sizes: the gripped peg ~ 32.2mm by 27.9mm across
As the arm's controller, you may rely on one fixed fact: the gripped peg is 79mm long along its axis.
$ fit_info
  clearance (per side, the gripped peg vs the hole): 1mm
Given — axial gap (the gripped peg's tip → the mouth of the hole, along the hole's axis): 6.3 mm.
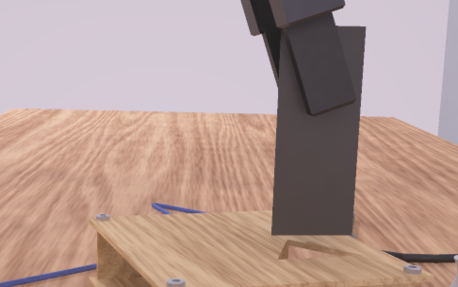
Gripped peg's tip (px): [305, 230]
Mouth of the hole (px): [308, 251]
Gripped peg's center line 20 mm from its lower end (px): [308, 180]
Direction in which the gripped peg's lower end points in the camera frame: [-0.02, 0.98, 0.22]
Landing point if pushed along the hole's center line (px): [304, 245]
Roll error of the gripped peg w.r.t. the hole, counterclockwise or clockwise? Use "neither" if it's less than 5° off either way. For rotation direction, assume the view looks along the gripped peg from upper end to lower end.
Clockwise
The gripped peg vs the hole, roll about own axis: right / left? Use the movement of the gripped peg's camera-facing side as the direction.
Left
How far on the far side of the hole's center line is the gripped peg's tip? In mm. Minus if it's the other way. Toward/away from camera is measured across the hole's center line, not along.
8
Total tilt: 0.0°
